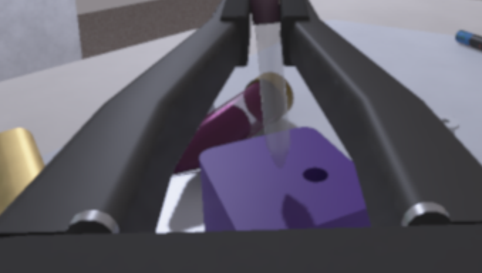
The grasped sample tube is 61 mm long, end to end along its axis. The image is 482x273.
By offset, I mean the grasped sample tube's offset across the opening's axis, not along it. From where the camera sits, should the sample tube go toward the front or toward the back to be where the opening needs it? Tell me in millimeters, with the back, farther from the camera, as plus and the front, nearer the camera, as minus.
+4.3 mm

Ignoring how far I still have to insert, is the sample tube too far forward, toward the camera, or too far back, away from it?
It's too far forward.

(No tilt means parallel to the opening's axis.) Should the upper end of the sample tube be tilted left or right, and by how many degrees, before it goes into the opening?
Right, 5 degrees

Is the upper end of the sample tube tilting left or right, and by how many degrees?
Left, 5 degrees

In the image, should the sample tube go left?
No

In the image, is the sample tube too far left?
Yes

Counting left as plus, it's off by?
11.7 mm

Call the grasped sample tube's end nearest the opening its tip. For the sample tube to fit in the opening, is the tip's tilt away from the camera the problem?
No
